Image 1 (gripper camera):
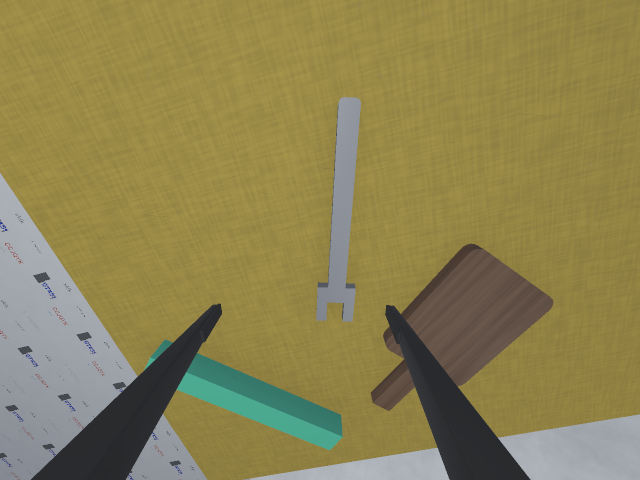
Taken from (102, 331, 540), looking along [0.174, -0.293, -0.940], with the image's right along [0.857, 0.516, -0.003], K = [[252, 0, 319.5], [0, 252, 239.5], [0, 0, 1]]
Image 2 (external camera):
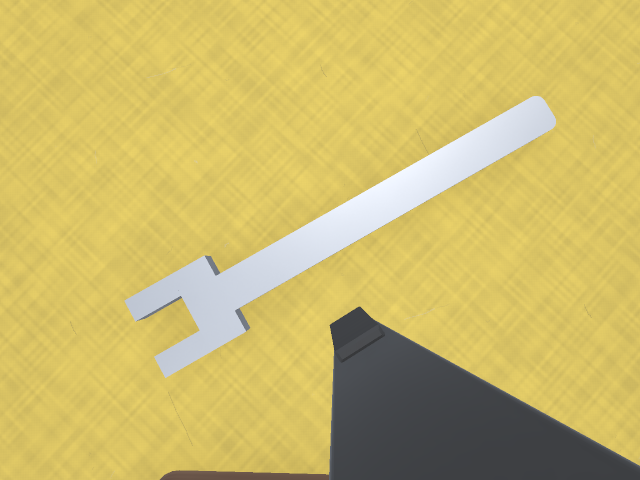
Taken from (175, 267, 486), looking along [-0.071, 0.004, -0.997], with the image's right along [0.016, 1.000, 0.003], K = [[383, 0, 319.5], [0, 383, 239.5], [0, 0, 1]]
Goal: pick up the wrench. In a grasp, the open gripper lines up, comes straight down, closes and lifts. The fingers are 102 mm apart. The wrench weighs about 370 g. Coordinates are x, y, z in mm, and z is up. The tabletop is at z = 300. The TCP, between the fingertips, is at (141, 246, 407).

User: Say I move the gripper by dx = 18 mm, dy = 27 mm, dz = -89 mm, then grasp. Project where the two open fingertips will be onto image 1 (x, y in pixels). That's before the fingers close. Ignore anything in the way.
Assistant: (286, 239) and (395, 240)

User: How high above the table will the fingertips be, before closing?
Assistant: 17 mm

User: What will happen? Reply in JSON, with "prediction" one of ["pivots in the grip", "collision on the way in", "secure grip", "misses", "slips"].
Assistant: {"prediction": "misses"}

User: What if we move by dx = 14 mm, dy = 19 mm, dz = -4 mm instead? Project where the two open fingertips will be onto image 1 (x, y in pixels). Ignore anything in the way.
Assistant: (257, 292) and (420, 293)

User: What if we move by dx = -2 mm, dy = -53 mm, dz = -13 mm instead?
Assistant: (196, 349) and (335, 350)

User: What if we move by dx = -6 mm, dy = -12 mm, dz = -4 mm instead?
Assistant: (207, 314) and (364, 315)

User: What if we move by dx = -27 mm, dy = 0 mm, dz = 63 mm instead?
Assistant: (91, 377) and (367, 379)
